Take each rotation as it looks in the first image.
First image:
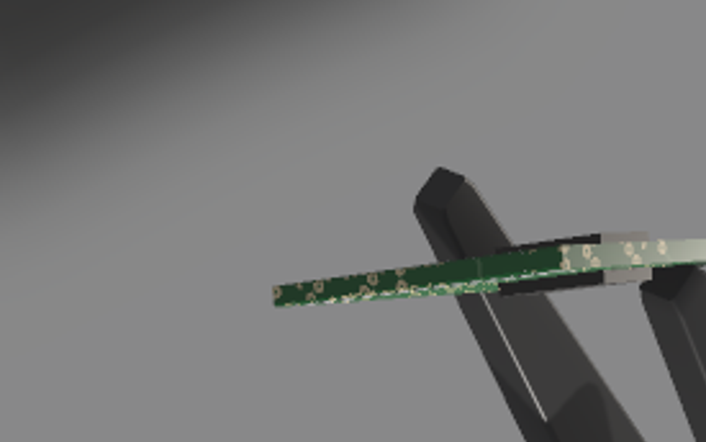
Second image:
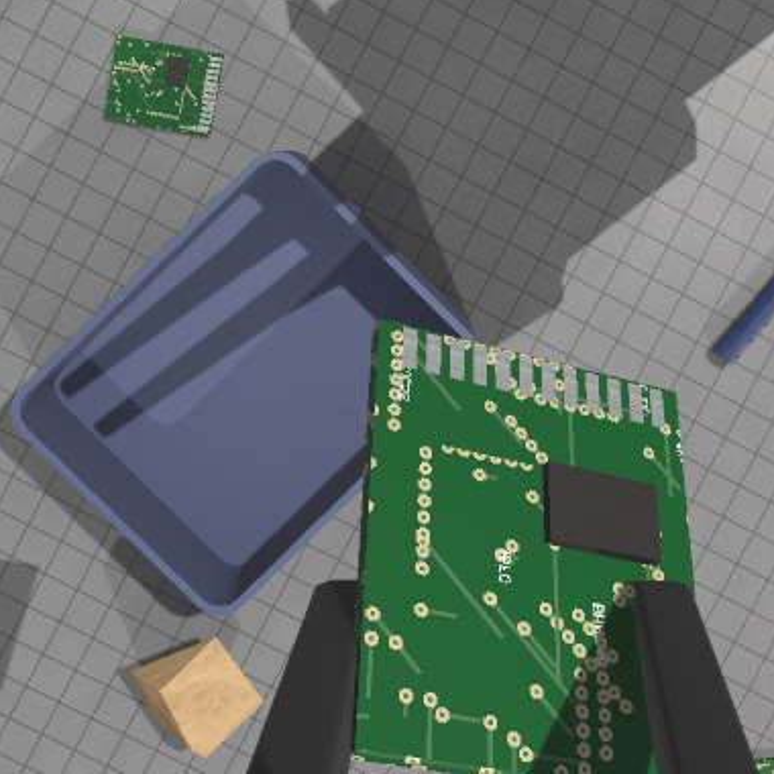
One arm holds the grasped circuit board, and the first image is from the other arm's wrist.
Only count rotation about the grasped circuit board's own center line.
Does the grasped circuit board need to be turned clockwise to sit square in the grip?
yes

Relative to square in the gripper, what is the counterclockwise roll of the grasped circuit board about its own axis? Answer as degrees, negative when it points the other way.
+25
